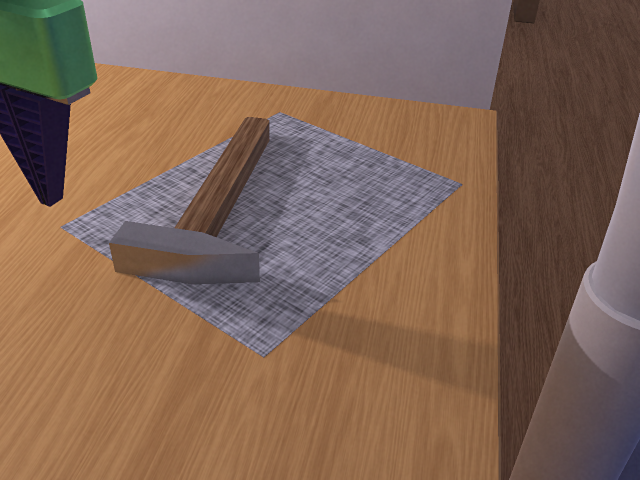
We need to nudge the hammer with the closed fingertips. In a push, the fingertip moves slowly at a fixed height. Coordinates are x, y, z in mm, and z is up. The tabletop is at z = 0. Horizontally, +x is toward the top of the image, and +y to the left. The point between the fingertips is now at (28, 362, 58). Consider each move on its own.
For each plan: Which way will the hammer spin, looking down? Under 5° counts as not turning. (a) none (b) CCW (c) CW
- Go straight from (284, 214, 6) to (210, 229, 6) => a
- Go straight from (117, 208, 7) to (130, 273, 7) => b
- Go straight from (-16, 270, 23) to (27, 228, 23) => b
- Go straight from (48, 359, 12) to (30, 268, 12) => a
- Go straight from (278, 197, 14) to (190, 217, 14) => a
